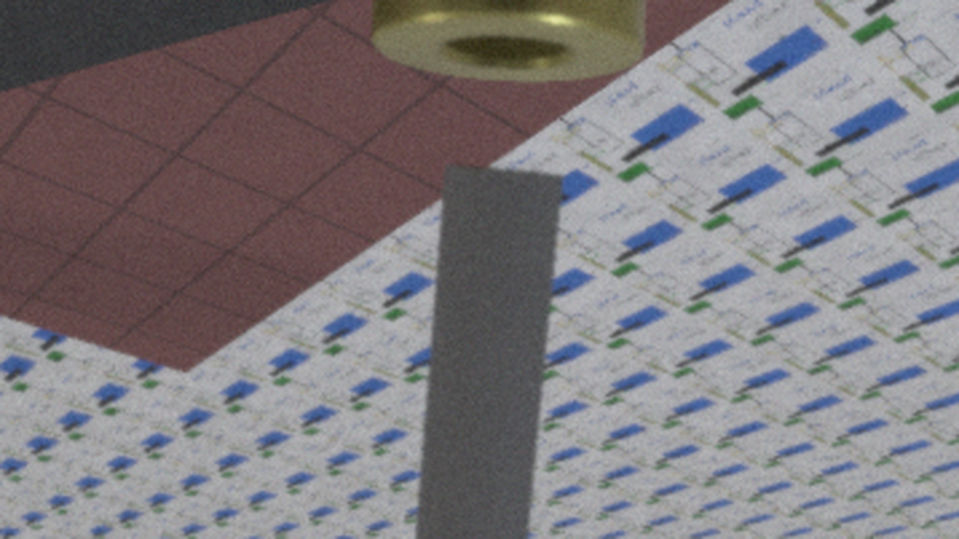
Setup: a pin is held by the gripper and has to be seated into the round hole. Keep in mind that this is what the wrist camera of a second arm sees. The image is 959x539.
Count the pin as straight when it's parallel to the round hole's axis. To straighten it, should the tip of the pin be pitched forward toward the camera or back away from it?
The tip should be pitched back away from the camera.

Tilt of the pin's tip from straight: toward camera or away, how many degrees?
Toward, 8°

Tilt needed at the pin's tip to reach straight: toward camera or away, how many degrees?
Away, 8°

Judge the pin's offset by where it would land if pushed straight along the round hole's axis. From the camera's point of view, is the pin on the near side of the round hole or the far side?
The far side.

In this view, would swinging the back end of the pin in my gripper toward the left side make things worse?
Yes

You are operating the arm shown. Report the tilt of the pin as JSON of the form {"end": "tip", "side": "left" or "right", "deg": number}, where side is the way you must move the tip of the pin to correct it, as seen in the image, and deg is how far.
{"end": "tip", "side": "left", "deg": 3}
